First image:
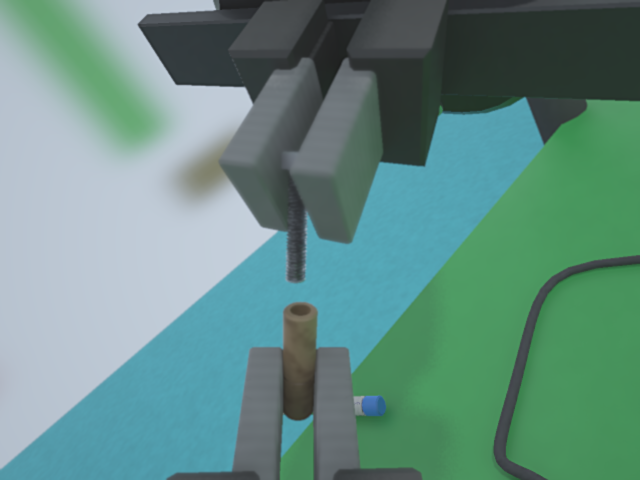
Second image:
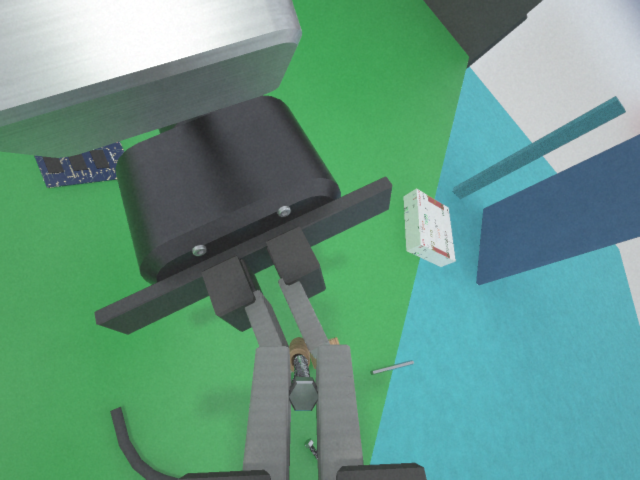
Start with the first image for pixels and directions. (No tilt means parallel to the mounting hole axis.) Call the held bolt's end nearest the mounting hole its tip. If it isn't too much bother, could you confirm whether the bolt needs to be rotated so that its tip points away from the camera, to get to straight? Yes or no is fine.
Yes

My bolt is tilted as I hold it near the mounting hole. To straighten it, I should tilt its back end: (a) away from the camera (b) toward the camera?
b

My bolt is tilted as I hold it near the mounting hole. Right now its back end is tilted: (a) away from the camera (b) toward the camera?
a

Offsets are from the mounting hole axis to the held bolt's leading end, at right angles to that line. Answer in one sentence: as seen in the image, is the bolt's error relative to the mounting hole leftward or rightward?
Its error is leftward.

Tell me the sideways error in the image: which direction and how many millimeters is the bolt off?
Left, 1.2 mm

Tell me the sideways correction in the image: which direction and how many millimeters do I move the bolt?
Right, 1.2 mm

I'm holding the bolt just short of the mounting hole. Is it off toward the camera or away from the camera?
It's off toward the camera.
